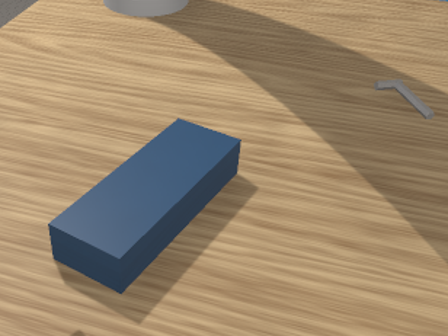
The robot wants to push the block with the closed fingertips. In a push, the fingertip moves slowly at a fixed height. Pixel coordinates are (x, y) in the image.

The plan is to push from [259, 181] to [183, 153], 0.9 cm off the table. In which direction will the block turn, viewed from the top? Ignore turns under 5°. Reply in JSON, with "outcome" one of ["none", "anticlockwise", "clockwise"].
{"outcome": "anticlockwise"}
